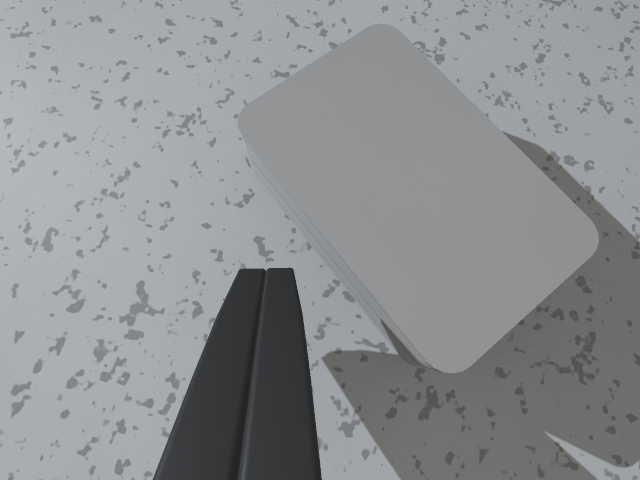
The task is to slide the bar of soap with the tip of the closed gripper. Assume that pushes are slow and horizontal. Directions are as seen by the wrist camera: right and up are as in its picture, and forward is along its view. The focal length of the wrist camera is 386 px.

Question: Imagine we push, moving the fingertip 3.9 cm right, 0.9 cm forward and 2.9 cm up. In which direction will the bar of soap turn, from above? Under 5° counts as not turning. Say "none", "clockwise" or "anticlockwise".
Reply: none

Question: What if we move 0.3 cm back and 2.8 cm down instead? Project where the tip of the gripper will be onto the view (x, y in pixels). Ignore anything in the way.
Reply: (268, 410)

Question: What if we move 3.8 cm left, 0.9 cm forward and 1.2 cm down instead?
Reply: (129, 334)
